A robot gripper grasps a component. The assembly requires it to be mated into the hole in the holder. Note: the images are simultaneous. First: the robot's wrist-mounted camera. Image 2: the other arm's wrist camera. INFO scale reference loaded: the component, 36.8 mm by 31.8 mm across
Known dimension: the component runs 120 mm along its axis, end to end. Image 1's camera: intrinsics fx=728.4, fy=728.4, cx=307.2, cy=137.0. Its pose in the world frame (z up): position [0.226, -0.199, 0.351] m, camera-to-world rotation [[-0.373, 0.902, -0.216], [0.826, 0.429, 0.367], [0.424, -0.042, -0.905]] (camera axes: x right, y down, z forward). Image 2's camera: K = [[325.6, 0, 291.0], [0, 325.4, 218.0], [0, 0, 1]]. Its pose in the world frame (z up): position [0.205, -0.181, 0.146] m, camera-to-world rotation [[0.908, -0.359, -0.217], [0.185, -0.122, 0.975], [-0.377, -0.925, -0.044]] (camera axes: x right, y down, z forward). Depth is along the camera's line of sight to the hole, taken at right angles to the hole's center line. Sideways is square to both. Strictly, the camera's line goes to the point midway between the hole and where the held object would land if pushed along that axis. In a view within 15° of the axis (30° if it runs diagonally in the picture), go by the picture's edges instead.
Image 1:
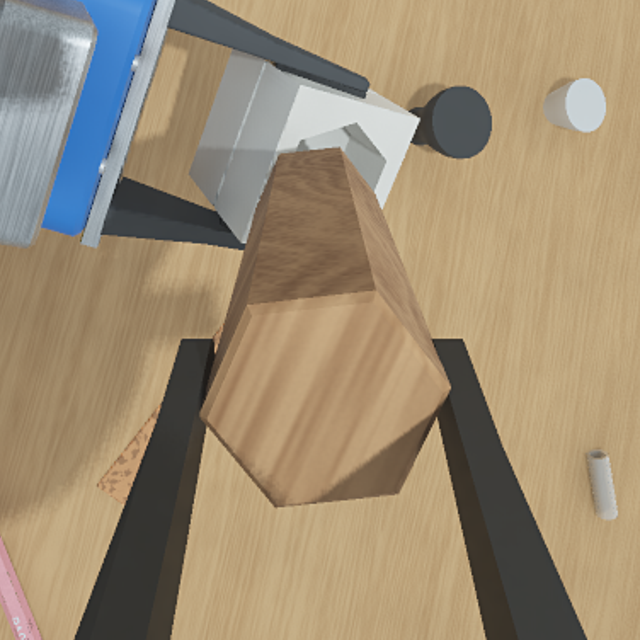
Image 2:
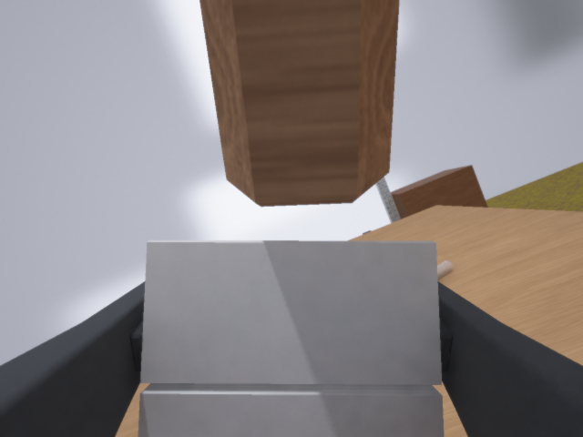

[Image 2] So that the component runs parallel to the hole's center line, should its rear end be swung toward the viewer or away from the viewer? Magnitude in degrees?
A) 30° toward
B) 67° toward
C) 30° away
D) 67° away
C

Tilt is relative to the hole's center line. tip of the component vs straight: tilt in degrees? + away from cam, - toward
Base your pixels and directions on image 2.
+30°

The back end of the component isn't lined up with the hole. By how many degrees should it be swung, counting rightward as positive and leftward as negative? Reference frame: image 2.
+3°

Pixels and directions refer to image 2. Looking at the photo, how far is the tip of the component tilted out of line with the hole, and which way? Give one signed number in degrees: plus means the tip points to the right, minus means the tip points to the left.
3°

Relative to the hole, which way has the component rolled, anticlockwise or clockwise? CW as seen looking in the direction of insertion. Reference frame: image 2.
clockwise

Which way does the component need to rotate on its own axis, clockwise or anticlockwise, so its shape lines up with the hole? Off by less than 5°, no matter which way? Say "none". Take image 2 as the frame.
none

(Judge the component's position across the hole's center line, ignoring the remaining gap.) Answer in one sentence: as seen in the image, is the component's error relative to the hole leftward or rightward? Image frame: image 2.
Its error is rightward.

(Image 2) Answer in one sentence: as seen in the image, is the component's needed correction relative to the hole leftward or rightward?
Its needed correction is leftward.

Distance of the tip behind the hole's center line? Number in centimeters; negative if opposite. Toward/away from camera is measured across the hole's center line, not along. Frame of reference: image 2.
-1.34

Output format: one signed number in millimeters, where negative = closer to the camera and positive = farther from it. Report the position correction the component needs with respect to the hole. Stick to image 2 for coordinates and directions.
13.4
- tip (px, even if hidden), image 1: (315, 200)
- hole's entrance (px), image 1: (333, 179)
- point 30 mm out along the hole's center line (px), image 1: (381, 220)
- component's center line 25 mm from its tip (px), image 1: (316, 222)
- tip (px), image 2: (306, 181)
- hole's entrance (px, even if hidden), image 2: (291, 243)
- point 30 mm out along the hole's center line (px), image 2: (292, 133)
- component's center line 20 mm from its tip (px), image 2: (302, 86)
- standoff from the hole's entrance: 1.38 cm
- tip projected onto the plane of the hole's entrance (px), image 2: (306, 242)
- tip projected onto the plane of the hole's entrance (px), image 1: (296, 181)
